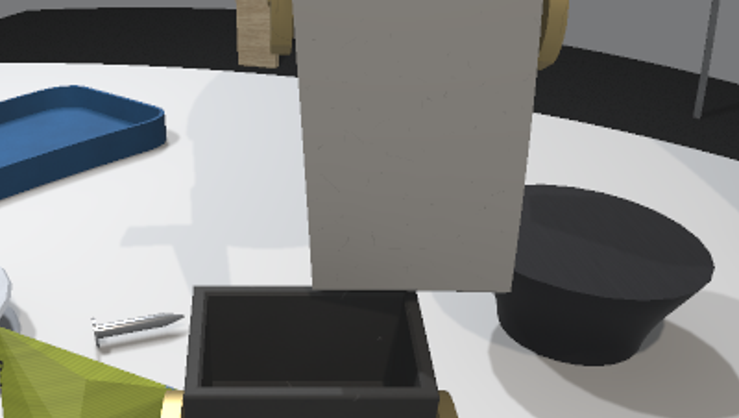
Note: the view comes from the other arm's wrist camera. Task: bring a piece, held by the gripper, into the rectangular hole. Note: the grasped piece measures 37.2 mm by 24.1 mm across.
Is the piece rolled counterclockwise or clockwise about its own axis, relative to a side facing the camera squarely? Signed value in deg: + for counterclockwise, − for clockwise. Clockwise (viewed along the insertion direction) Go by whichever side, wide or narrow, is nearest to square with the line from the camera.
3

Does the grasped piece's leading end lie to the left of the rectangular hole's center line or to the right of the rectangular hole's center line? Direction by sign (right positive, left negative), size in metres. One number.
0.0172

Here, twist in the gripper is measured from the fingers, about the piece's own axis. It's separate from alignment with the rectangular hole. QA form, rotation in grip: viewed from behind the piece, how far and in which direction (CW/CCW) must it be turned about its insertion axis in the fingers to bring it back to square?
6° CCW

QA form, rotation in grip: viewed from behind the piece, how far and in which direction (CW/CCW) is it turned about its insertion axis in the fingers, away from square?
6° CW

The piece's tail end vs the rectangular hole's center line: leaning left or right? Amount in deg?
6 degrees left

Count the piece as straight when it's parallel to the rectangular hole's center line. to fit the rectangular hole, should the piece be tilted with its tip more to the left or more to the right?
left

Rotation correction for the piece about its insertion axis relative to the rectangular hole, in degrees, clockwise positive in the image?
-6

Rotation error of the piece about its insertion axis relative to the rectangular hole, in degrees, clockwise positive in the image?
+6

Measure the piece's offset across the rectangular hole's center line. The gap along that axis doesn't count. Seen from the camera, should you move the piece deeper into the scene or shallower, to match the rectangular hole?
Shallower

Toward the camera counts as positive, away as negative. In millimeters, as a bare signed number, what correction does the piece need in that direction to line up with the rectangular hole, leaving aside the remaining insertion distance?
24.1
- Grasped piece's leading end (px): [409, 257]
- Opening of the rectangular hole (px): [309, 336]
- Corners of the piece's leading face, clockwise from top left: [325, 226], [490, 229], [502, 293], [319, 290]
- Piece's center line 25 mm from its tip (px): [412, 146]
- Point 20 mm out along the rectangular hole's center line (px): [314, 244]
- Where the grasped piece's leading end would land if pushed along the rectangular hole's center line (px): [408, 267]
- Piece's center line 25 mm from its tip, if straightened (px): [426, 147]
